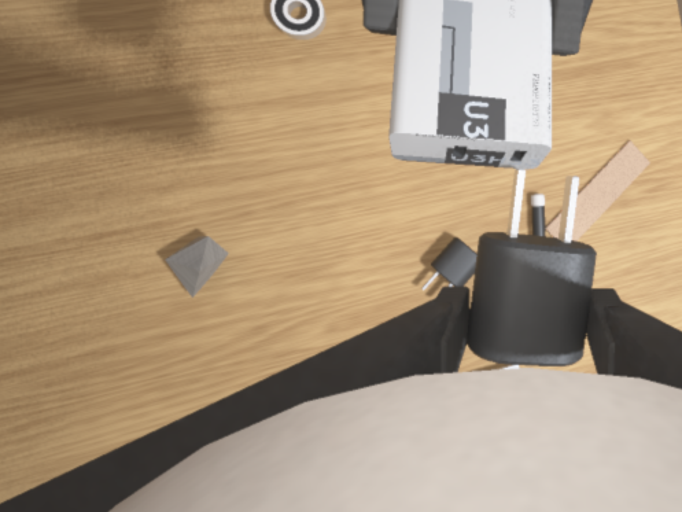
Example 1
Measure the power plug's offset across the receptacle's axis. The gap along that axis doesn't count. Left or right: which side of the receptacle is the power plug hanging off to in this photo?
right

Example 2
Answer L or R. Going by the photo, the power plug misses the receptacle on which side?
R

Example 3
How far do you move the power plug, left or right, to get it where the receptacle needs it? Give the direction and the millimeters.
13 mm left

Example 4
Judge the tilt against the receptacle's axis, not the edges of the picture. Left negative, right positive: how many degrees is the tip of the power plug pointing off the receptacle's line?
6°

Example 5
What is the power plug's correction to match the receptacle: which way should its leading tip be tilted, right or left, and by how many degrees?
Left, 6 degrees

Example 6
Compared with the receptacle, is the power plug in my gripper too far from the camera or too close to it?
It's too far from the camera.

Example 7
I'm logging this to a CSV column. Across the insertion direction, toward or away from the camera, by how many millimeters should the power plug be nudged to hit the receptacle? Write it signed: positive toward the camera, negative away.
9

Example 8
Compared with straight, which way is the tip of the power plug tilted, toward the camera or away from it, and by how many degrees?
Toward the camera, 16°

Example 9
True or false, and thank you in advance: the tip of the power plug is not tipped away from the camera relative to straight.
True

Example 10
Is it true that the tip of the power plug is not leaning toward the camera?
No
